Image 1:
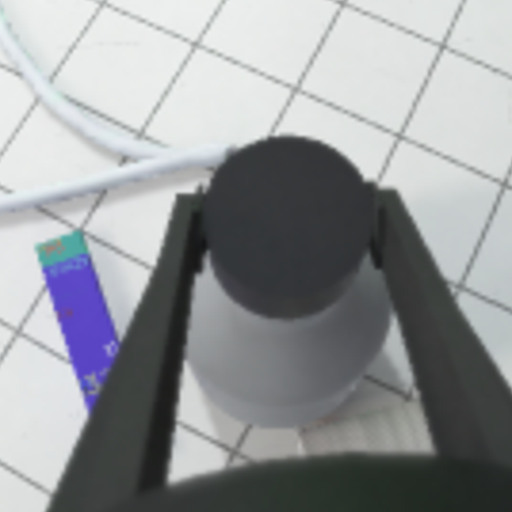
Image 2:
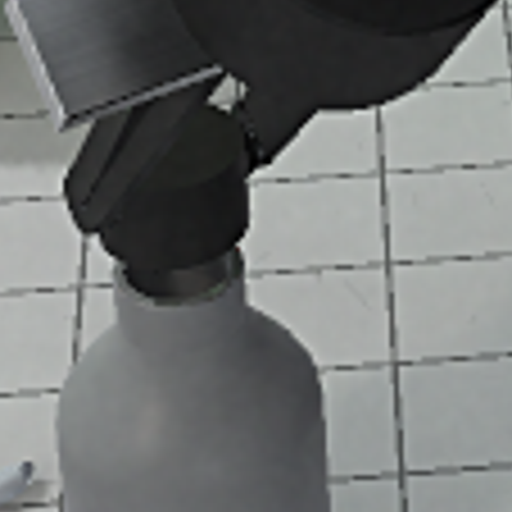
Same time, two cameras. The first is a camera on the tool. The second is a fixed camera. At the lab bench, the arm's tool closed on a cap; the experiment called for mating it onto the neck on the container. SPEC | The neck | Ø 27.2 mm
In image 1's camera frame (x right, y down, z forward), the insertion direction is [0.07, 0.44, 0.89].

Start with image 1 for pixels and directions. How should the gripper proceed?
It's lined up and straight, so slide it straight on.
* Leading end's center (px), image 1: [285, 244]
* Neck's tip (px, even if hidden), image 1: [284, 258]
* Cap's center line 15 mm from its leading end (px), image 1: [287, 221]
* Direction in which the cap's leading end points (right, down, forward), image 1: [0.07, 0.44, 0.89]
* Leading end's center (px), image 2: [174, 224]
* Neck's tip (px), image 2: [177, 265]
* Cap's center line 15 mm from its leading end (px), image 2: [169, 162]
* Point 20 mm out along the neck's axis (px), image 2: [170, 184]
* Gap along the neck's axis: 10.2 mm
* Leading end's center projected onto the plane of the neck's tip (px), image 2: [177, 265]
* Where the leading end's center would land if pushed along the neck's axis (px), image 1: [284, 258]
